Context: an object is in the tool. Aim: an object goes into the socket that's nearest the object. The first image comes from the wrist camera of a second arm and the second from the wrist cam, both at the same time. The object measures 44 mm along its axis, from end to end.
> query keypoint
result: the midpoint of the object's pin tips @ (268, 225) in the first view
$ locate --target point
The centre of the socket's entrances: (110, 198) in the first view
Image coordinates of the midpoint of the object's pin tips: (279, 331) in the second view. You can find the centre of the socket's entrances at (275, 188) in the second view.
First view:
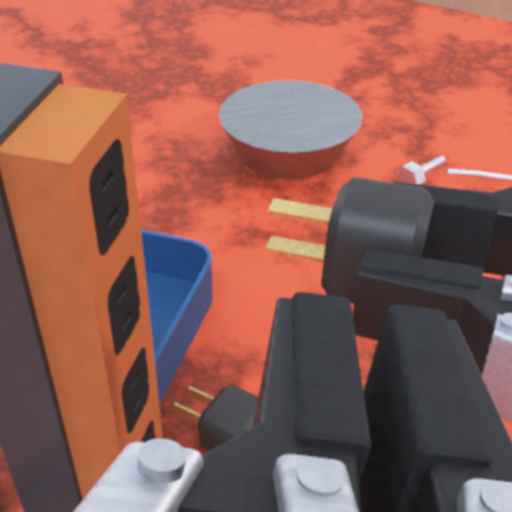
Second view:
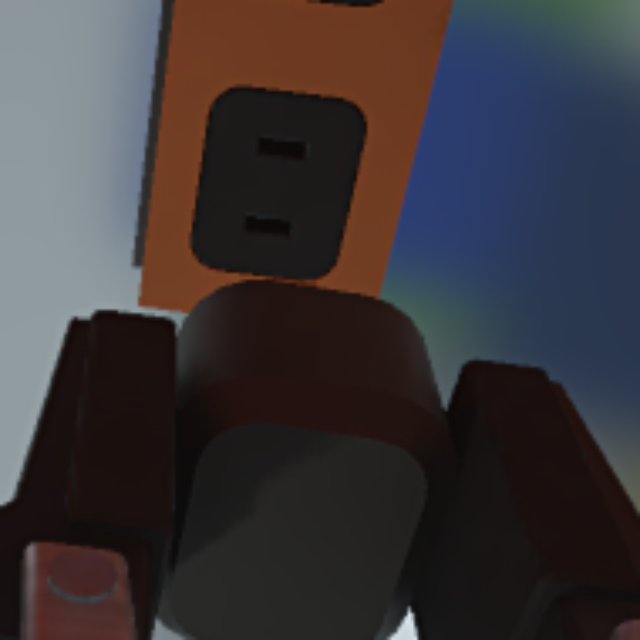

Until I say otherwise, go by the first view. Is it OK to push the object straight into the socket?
Yes. It's lined up and straight, so slide it straight in.
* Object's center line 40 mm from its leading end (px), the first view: (409, 251)
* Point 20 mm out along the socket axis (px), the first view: (173, 209)
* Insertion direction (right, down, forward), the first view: [-0.95, -0.21, 0.21]
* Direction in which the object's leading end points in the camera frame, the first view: [-0.95, -0.22, 0.21]
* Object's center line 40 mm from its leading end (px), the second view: (290, 526)
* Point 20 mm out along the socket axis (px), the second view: (277, 237)
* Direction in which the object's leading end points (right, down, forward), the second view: [0.11, -0.55, 0.83]
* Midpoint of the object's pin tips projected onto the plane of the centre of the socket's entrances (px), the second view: (274, 189)
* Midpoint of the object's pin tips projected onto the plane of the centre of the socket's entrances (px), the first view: (110, 197)
